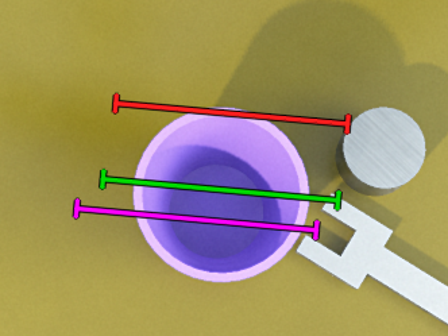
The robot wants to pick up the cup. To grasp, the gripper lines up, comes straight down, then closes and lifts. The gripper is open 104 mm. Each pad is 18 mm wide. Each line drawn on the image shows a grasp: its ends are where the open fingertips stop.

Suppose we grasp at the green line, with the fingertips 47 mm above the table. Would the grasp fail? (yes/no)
no
